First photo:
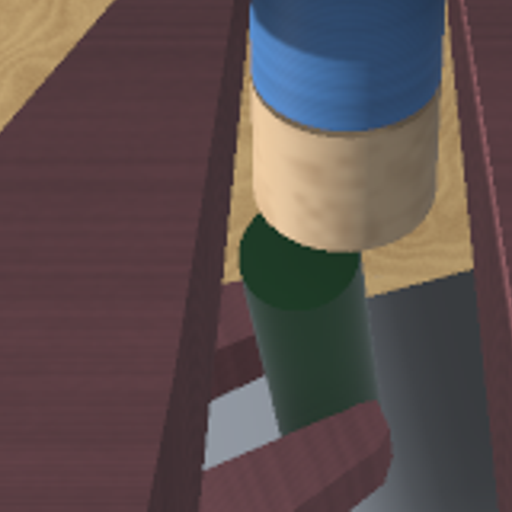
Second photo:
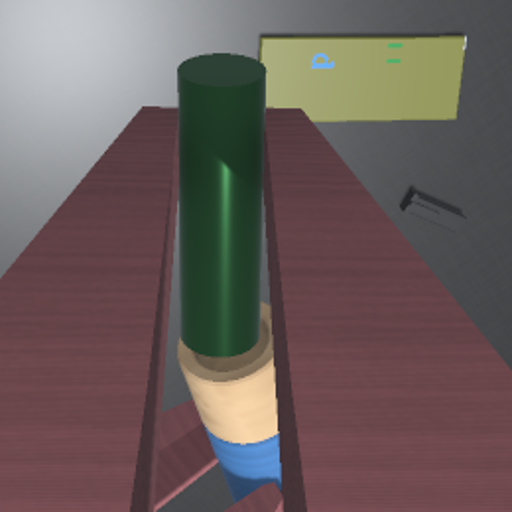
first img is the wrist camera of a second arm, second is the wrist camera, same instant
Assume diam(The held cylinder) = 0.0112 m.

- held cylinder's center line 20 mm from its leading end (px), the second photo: [220, 205]
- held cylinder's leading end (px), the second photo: [219, 332]
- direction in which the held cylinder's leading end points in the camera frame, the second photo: [0.00, 0.93, 0.36]
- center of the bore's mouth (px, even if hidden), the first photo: [344, 187]
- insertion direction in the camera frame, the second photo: [0.26, 0.82, 0.51]
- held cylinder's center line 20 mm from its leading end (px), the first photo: [316, 346]
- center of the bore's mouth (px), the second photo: [230, 338]
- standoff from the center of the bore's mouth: 6.2 mm
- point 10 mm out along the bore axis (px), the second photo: [213, 290]
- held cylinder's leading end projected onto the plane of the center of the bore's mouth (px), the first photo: [298, 201]
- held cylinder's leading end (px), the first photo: [299, 252]
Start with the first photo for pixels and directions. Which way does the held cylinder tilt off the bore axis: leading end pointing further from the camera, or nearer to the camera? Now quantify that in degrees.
18 degrees nearer
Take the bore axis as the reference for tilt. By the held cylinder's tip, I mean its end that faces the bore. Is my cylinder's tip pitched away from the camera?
No.
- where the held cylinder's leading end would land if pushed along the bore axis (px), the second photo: [230, 362]
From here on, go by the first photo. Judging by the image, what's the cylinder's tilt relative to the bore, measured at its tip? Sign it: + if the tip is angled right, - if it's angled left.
-5°
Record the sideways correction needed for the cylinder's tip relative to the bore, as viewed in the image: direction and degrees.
Right, 5°
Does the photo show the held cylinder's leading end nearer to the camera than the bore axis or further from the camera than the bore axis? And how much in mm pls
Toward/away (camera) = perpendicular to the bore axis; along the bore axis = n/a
1.8 mm nearer
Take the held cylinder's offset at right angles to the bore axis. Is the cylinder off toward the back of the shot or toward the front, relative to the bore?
Toward the front
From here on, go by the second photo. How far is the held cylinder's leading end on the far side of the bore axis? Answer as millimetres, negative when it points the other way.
-4.3
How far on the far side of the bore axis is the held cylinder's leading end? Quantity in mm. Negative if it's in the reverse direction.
-4.3
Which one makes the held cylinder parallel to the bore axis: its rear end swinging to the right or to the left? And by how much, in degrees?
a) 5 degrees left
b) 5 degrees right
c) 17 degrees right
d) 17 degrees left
d
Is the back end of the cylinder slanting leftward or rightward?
It slants rightward.
